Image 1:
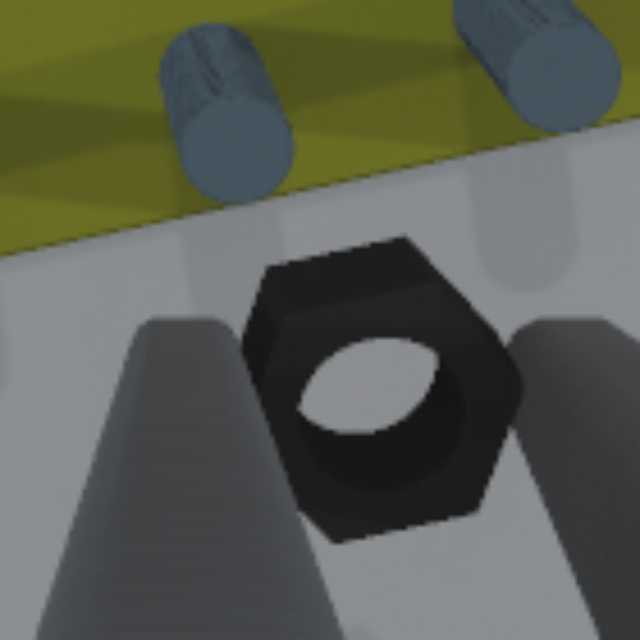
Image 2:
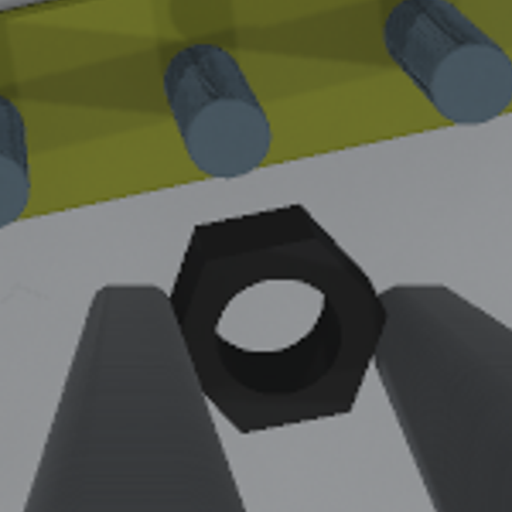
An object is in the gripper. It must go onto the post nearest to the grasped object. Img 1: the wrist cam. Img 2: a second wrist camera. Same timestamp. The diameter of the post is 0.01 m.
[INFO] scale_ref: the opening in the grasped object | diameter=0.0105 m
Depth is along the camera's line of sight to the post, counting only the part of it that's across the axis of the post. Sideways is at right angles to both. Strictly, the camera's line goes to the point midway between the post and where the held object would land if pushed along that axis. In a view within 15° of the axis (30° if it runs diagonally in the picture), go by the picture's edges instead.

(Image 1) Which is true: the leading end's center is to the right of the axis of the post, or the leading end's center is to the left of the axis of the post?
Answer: right

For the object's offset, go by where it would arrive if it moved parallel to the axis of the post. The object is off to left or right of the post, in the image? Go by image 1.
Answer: Right
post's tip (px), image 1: (237, 151)
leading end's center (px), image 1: (358, 360)
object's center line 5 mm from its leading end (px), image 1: (372, 392)
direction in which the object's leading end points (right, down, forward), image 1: [-0.02, -0.25, 0.97]
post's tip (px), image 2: (228, 138)
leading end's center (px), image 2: (264, 297)
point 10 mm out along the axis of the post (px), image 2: (241, 167)
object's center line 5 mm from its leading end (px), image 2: (272, 320)
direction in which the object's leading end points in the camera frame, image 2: [0.02, -0.25, 0.97]
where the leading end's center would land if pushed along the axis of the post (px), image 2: (200, 142)
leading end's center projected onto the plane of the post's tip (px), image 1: (274, 147)
